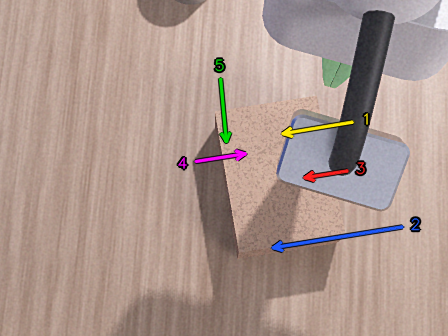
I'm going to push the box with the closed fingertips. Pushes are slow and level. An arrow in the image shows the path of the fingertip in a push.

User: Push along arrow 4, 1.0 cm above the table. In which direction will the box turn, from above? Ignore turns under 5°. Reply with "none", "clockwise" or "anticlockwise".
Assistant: clockwise
